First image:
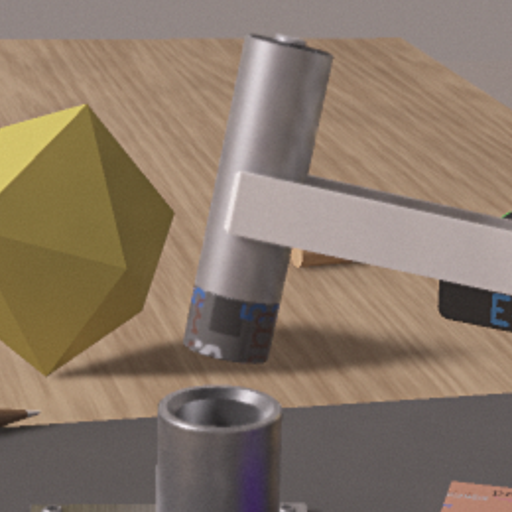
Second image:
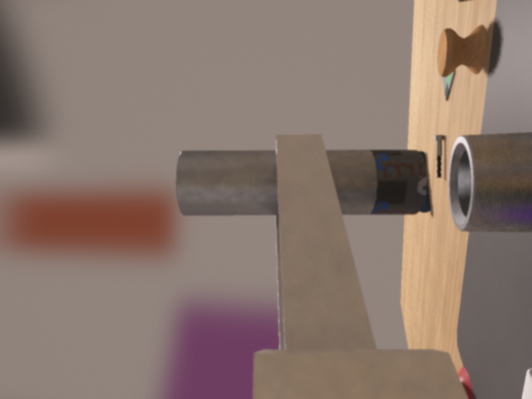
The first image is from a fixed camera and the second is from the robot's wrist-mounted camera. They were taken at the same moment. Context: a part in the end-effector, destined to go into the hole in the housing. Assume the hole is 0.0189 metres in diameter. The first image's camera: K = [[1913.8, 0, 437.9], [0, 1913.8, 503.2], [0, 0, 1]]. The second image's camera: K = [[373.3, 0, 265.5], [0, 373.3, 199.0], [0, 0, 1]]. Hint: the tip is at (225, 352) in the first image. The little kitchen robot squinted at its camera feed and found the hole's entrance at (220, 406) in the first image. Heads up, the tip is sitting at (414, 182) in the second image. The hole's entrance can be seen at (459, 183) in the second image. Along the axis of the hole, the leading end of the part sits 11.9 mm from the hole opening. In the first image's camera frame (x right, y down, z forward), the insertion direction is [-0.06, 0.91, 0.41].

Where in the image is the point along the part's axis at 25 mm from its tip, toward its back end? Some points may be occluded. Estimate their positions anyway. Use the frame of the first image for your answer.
(249, 236)
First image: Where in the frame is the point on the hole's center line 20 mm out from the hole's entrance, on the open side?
(221, 317)
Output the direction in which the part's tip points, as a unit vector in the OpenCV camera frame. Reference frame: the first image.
[-0.23, 0.94, 0.25]
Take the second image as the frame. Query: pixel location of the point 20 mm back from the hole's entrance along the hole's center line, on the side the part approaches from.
(383, 184)
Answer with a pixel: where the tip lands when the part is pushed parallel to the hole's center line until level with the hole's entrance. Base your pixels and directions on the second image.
(460, 181)
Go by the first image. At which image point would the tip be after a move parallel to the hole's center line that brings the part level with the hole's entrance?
(224, 404)
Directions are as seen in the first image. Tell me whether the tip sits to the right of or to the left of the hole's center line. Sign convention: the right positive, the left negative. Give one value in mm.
1
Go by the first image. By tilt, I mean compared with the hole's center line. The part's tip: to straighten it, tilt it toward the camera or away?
Away, by 8°.
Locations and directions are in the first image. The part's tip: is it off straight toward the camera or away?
Toward, by 8°.
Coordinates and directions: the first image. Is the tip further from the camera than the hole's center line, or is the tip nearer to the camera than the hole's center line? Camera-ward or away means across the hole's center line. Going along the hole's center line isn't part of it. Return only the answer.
Further
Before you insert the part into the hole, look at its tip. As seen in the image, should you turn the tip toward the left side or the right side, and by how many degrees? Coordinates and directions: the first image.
The right side, 11 degrees
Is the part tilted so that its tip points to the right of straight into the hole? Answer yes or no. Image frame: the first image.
no
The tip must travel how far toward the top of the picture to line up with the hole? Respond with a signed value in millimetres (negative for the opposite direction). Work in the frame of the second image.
-1
